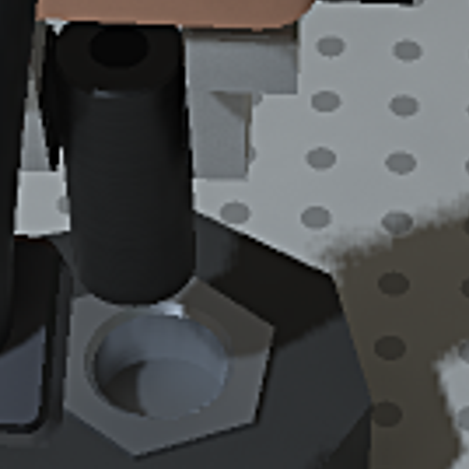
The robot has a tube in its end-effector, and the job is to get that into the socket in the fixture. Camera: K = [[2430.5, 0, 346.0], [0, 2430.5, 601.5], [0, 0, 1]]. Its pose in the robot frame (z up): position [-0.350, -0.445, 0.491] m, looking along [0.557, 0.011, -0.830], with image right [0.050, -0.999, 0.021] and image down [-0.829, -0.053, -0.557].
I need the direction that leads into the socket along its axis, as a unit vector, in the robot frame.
[0.00, 0.00, -1.00]
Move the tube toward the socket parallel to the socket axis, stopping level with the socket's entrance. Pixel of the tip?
[143, 362]
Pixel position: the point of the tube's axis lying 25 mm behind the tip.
[129, 182]
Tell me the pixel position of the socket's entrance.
[159, 359]
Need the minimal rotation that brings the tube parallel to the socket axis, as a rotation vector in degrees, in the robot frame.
[0, 0, 0]
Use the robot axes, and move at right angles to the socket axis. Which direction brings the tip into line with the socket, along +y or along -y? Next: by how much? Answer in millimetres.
3.9 mm -y
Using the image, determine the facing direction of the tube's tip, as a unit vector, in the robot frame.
[0.00, 0.00, -1.00]
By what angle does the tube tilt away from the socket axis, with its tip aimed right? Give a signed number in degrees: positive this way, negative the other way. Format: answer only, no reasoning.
0
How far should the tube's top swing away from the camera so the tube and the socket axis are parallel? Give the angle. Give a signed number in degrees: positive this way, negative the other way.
0
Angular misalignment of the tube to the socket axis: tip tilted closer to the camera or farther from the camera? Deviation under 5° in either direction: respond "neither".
neither
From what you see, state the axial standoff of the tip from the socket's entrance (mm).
35.8
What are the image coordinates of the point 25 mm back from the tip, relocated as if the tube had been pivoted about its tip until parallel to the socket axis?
[129, 182]
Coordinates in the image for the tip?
[135, 260]
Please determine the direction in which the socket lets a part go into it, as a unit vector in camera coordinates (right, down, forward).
[-0.02, 0.56, 0.83]
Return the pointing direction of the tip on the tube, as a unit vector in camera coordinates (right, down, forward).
[-0.02, 0.56, 0.83]
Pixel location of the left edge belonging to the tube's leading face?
[74, 264]
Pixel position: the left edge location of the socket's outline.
[92, 364]
